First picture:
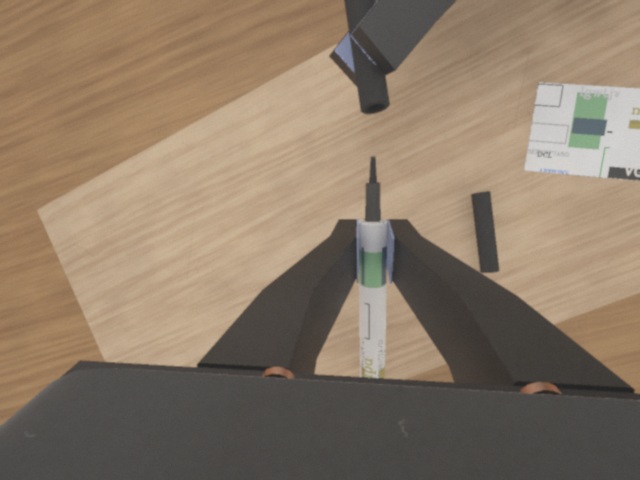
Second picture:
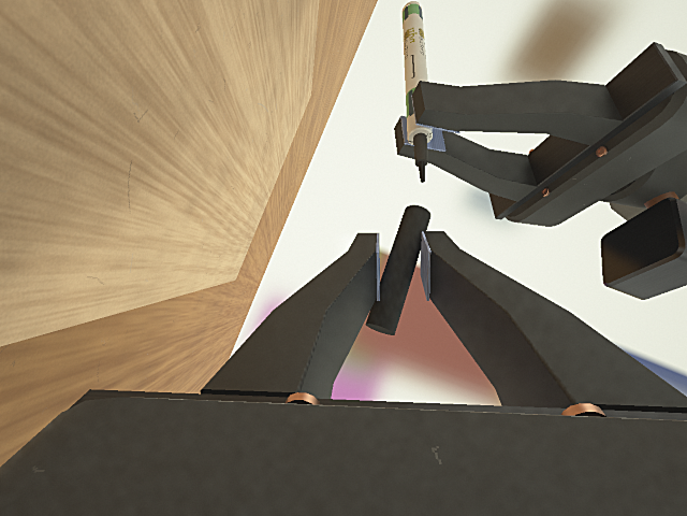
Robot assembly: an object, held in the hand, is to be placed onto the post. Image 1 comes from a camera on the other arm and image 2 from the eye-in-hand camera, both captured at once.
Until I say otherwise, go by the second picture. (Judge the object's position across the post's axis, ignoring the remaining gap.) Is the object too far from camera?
No

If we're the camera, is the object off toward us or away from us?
toward us

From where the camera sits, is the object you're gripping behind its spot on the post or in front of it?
In front

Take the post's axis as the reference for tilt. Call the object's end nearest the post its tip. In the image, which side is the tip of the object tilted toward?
Right

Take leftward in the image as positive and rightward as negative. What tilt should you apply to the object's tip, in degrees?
18°

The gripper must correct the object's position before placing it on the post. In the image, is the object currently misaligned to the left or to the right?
To the left

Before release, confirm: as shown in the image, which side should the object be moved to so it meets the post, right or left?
Right
